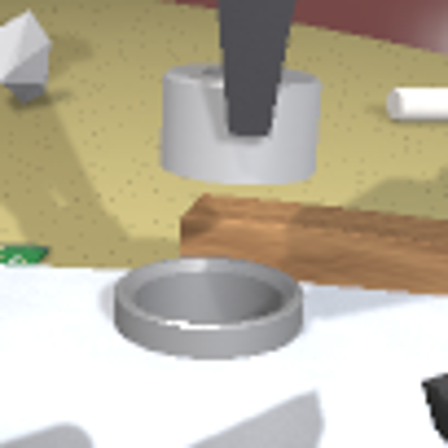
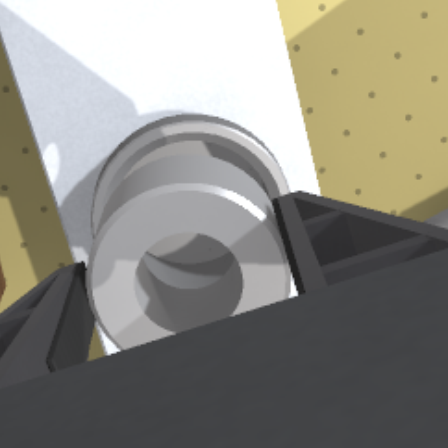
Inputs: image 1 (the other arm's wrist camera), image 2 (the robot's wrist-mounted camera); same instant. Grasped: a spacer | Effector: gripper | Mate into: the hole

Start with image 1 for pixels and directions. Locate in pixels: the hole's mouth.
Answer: (209,288)
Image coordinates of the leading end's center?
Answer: (237,166)
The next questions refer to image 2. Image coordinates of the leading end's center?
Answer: (188,243)
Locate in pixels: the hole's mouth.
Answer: (193,222)
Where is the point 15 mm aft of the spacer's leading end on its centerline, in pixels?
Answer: (188,277)
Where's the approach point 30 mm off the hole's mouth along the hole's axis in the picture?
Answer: (200,281)
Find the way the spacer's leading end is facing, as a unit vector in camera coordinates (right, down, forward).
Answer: [0.00, -0.33, 0.94]
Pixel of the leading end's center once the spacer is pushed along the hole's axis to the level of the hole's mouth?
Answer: (184,199)
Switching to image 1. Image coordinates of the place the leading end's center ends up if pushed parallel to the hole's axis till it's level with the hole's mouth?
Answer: (233,289)
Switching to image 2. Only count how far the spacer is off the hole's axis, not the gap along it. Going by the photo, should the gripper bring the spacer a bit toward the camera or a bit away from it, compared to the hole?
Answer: A bit away from the camera, 4.7 mm.
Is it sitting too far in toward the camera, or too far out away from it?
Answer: Too far in toward the camera
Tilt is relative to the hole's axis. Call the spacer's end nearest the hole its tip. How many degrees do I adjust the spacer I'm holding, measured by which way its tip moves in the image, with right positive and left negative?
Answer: -2°
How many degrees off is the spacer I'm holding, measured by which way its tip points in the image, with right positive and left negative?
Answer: 2°
